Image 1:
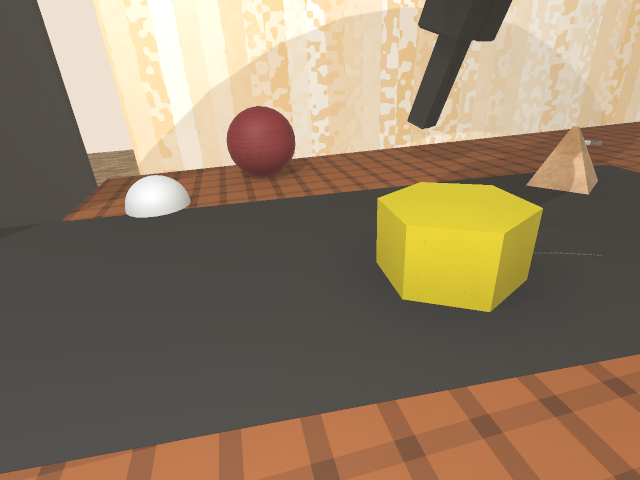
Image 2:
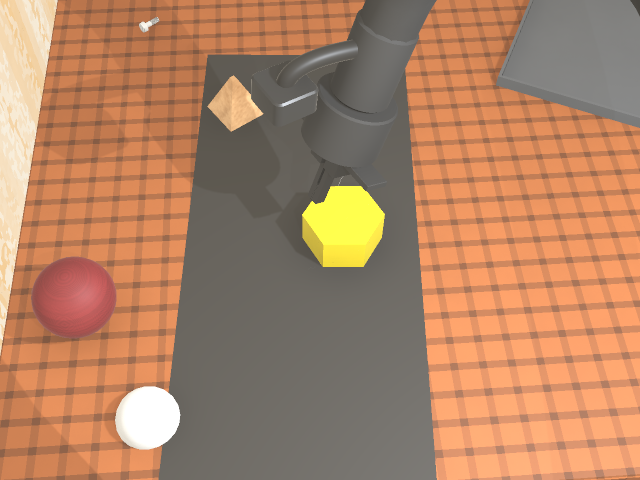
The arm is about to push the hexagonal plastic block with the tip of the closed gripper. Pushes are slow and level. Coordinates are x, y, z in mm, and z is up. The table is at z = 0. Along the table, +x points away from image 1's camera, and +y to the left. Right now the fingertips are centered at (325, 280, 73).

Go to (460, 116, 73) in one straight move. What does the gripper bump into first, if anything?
Nothing
